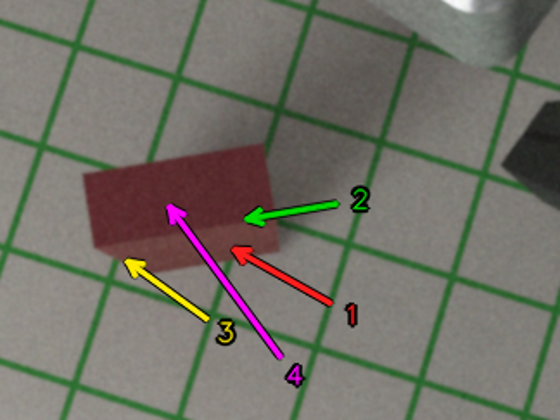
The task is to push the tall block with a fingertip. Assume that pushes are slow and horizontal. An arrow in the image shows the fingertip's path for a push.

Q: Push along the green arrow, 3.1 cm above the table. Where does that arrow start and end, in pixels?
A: From (336, 203) to (247, 218)

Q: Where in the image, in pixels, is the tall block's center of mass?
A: (196, 218)

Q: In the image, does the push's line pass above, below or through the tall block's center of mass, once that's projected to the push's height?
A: Through it

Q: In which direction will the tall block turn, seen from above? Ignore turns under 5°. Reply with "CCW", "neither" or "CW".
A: neither
